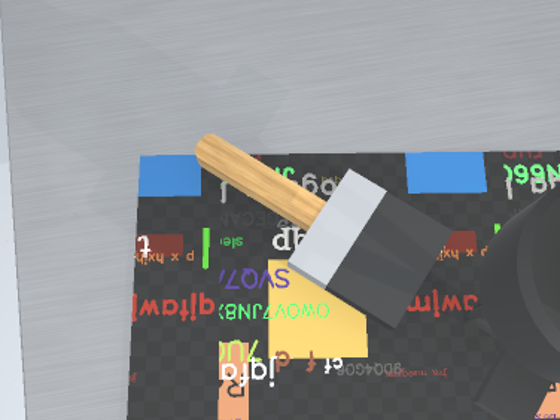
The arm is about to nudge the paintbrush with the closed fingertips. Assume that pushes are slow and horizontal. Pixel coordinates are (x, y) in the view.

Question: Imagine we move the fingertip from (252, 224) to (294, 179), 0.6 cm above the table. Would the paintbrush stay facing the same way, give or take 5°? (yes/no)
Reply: no
